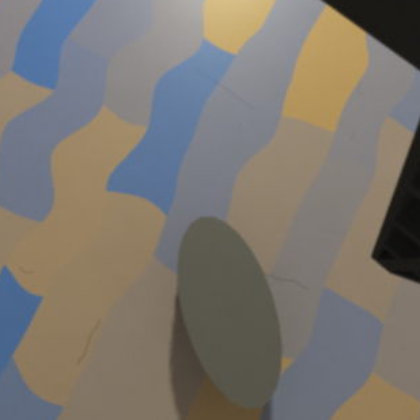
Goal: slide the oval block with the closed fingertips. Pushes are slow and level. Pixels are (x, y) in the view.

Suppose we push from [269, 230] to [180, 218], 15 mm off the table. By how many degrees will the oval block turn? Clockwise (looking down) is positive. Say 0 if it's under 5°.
-25

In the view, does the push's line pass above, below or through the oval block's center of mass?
Above it

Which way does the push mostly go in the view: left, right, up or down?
left
